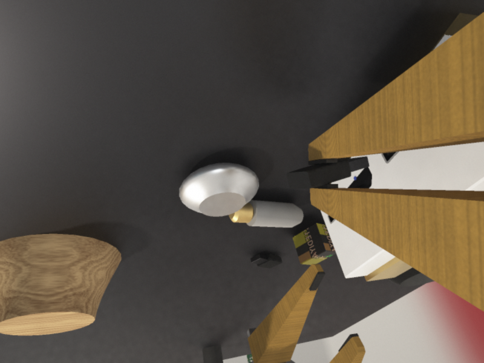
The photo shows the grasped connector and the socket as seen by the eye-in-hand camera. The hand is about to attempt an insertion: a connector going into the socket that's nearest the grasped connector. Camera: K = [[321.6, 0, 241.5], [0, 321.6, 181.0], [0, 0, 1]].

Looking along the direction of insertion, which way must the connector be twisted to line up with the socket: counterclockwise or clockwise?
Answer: counterclockwise
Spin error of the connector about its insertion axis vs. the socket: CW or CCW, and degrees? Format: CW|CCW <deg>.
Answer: CW 34.6
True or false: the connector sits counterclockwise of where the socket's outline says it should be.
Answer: False.
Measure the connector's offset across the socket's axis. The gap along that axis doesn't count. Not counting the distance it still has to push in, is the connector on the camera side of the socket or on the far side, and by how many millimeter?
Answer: On the far side, 2.0 mm.
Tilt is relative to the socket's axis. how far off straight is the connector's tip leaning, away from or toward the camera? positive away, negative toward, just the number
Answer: +5.6°
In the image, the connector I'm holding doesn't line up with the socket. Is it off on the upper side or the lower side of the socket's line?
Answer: lower
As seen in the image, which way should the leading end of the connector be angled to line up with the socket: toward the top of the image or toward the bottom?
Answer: bottom
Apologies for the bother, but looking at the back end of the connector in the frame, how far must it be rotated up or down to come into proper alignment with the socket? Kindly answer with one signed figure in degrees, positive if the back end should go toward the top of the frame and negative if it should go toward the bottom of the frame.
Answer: +12.2°
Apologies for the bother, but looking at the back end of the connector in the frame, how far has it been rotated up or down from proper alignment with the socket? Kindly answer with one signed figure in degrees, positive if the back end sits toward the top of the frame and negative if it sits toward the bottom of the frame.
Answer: -12.2°
